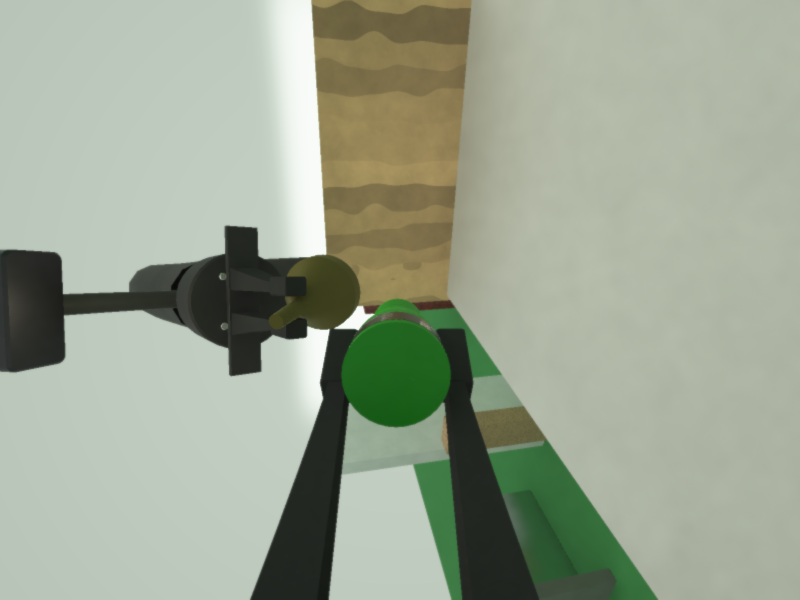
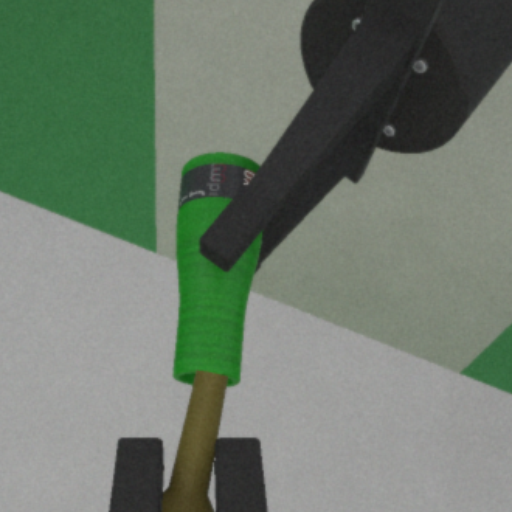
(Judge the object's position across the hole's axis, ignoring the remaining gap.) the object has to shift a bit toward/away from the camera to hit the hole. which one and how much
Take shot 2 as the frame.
away, 57 mm
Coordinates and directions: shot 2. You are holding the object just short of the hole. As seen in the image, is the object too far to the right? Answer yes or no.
Yes
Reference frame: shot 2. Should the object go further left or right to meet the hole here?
left
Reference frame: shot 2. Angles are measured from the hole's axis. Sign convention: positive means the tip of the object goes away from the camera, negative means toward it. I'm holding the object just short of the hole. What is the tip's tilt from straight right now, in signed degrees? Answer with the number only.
-10.8
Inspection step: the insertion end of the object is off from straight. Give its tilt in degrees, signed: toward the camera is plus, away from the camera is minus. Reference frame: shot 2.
10.8°
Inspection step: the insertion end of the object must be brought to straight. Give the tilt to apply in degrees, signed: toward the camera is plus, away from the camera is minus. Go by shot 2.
-10.8°
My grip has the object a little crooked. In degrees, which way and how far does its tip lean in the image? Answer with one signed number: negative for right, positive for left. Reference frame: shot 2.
-6.6°
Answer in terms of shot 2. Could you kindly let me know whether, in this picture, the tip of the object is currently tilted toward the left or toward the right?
The tip is tilted toward the right.
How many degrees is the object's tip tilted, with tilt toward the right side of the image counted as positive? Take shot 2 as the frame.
6.6°
